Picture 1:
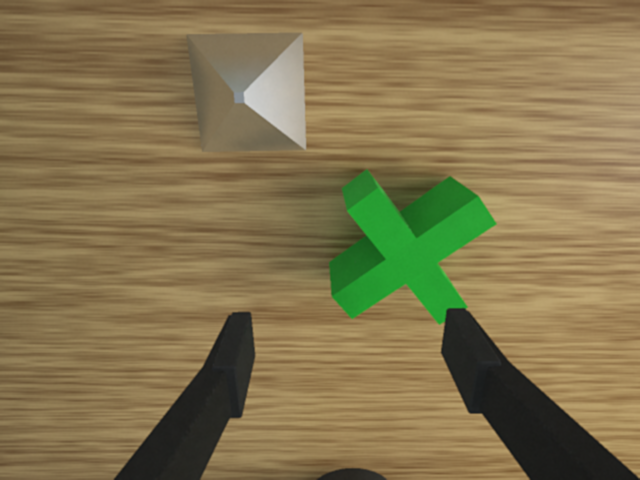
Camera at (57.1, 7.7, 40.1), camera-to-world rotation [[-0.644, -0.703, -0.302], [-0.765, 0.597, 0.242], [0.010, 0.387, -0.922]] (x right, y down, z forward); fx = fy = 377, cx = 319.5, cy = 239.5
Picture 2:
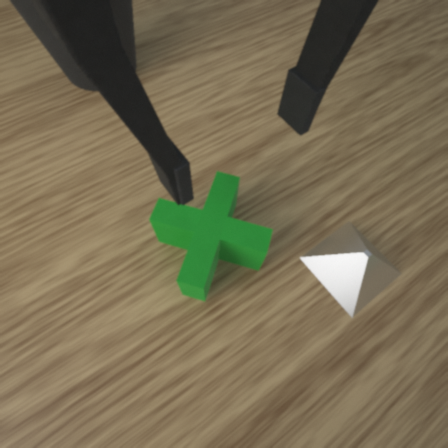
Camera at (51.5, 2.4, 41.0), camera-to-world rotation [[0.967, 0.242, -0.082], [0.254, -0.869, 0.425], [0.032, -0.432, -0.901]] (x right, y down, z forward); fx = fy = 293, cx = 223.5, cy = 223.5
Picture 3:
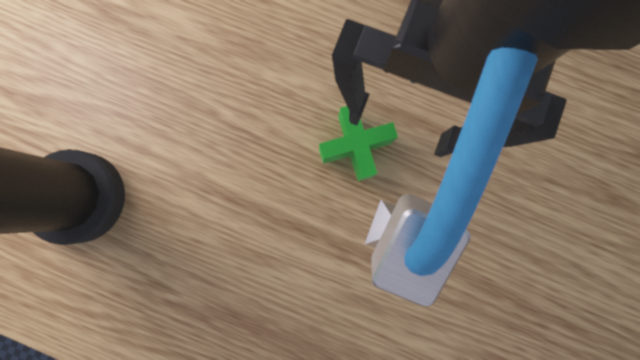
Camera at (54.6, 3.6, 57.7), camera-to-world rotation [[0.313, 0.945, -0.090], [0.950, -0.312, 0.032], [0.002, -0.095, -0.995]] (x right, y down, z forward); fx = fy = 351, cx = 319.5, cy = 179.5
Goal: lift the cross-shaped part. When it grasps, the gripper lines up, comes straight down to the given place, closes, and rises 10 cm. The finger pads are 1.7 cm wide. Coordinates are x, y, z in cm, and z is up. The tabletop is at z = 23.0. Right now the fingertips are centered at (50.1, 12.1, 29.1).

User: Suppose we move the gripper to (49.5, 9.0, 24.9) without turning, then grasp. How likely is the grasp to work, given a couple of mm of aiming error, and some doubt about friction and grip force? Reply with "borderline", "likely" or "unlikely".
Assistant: likely

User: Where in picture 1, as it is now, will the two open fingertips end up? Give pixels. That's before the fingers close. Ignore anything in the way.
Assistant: (328, 247) and (480, 245)

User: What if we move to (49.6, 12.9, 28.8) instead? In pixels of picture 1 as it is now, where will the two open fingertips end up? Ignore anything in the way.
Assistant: (247, 349) and (428, 346)

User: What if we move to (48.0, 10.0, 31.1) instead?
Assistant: (340, 379) and (557, 375)

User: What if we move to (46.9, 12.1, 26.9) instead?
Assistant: (312, 349) and (467, 346)

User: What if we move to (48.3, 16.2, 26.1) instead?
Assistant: (227, 366) and (370, 363)
